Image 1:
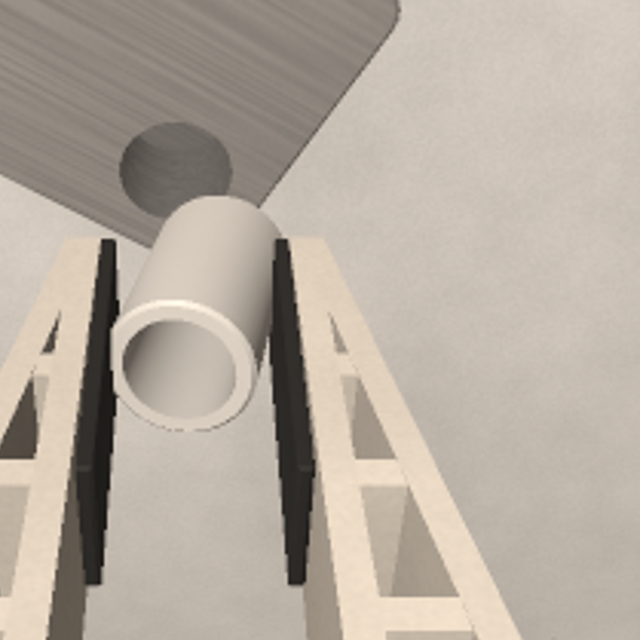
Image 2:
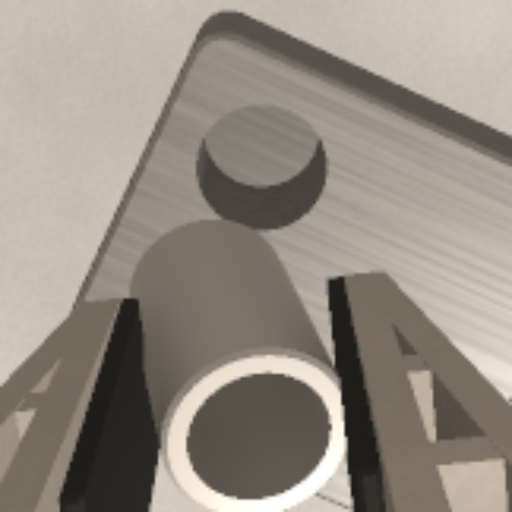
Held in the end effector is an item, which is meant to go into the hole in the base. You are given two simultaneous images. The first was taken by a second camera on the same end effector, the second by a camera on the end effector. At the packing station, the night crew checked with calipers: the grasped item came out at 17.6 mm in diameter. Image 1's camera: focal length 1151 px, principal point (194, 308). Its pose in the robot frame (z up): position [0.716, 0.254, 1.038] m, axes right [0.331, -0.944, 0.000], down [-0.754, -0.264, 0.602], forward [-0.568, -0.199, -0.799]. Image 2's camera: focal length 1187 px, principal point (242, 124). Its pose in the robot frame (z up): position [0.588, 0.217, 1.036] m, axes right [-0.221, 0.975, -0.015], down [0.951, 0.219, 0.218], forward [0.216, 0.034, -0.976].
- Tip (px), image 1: (221, 255)
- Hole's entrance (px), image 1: (175, 172)
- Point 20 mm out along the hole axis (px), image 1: (174, 243)
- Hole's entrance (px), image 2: (261, 168)
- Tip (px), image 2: (208, 291)
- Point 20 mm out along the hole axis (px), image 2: (261, 210)
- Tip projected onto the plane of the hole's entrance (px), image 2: (217, 211)
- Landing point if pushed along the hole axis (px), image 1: (218, 142)

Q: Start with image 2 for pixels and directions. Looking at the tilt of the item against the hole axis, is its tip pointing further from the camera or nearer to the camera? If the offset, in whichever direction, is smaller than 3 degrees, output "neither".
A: Nearer

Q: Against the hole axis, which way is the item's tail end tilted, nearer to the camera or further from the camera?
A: Further

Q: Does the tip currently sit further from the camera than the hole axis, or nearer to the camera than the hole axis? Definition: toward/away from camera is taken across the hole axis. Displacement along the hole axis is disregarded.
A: Further

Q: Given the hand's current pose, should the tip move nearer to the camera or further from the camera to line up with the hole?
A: Nearer

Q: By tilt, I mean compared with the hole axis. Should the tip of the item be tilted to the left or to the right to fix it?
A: The tip should be tilted to the right.

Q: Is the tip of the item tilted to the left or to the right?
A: The tip is tilted to the left.

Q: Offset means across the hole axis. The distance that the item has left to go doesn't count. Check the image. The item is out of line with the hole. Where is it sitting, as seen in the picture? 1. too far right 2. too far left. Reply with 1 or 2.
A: 2

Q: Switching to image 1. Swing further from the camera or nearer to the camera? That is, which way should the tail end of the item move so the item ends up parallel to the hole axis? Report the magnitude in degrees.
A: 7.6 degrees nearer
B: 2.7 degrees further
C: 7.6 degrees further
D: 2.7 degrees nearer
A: C
